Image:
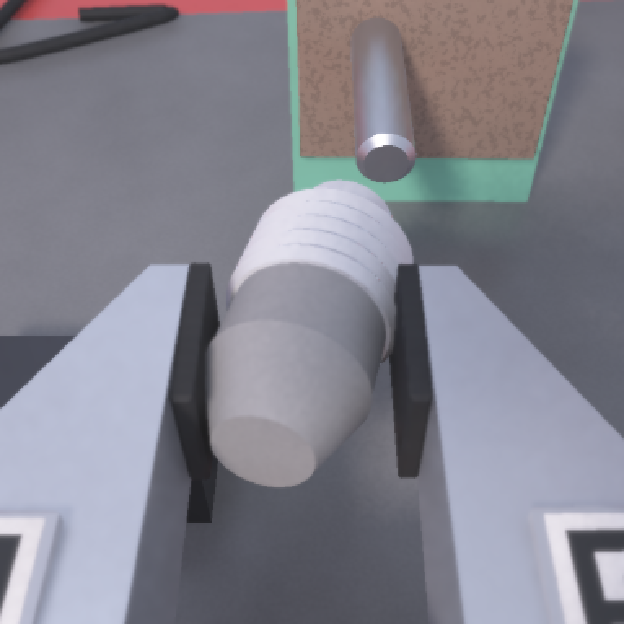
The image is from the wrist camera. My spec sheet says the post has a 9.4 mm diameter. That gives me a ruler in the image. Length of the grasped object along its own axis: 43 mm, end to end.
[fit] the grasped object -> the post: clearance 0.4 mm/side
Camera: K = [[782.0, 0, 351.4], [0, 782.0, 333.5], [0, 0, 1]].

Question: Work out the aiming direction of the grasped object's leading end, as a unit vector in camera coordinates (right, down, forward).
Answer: [0.20, -0.66, 0.72]
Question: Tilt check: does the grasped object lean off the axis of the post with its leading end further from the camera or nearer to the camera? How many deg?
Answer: further, 8°
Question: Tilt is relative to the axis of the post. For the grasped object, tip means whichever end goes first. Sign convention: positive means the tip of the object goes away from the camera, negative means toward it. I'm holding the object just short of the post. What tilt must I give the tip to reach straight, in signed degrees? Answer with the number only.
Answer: -8
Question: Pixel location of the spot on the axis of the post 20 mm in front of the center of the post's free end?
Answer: (393, 253)
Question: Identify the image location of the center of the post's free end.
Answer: (386, 163)
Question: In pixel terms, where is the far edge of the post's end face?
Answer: (386, 181)
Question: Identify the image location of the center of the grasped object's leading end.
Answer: (346, 220)
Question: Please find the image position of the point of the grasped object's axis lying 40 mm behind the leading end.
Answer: (270, 431)
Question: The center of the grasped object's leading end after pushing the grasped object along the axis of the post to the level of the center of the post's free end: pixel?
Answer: (344, 164)
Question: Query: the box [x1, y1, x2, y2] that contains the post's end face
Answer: [363, 145, 408, 181]
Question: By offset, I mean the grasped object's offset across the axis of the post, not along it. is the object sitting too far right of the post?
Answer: no
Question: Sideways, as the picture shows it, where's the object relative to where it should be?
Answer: Too far left
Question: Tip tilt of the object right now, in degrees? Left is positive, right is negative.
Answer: -12°
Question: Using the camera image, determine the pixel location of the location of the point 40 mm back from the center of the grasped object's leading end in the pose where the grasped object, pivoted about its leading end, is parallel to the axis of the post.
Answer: (353, 463)
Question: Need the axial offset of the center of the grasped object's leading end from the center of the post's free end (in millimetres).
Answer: 12.9 mm
